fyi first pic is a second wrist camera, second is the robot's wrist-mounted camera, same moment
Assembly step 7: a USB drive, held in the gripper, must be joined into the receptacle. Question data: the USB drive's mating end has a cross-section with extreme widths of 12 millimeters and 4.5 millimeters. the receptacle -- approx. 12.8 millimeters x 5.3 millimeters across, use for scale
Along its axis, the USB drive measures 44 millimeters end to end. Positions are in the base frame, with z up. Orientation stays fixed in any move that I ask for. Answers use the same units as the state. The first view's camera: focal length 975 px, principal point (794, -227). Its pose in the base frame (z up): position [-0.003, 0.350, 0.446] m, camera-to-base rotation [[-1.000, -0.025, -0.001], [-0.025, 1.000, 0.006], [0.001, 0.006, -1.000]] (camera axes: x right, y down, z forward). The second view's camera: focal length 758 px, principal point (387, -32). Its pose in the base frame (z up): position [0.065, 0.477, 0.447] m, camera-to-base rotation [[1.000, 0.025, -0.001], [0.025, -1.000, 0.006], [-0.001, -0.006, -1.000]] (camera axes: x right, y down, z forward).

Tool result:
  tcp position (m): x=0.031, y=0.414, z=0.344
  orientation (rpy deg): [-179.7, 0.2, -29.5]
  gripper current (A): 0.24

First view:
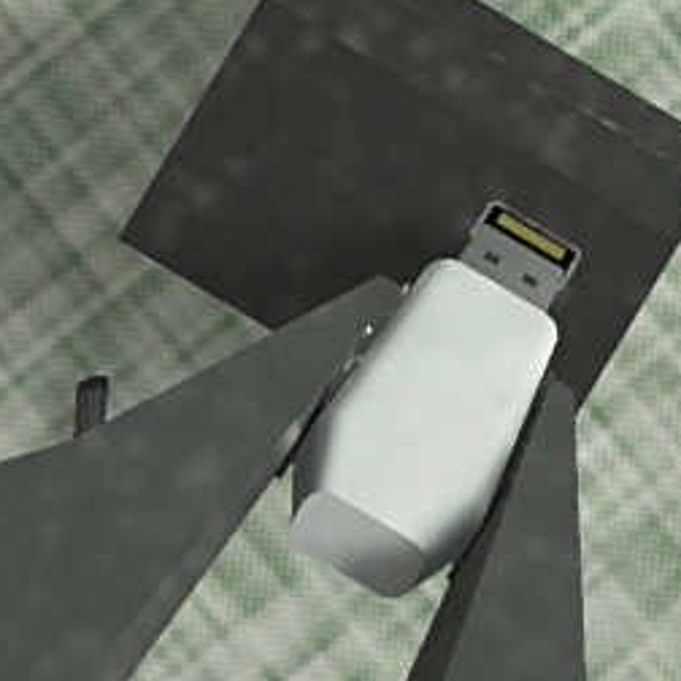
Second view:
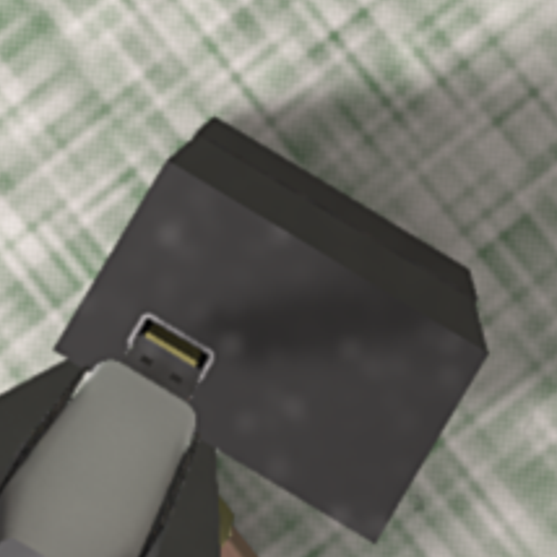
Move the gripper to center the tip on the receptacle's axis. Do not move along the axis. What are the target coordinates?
x=0.031, y=0.414, z=0.344
